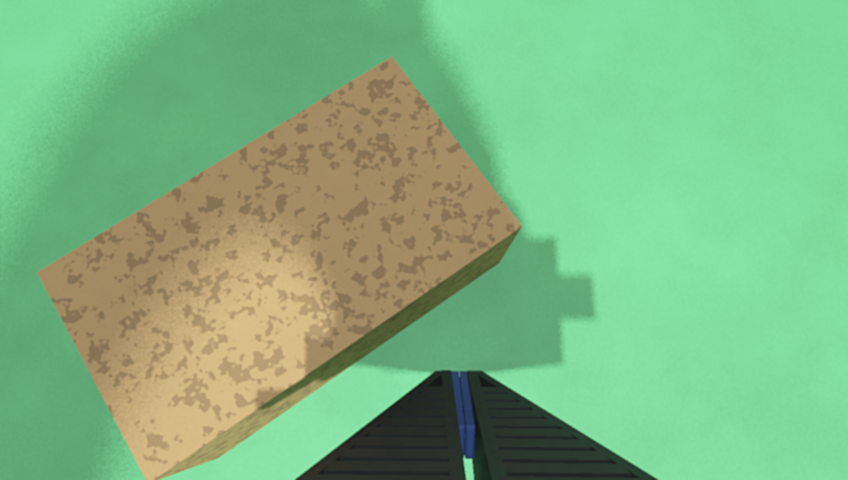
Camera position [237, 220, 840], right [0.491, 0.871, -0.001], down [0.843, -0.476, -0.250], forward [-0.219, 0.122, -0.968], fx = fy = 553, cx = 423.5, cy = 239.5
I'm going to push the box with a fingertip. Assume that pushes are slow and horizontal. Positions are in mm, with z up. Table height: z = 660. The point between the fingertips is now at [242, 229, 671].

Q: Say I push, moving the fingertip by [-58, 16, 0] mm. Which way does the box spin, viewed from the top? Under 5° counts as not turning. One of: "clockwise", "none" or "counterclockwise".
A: counterclockwise
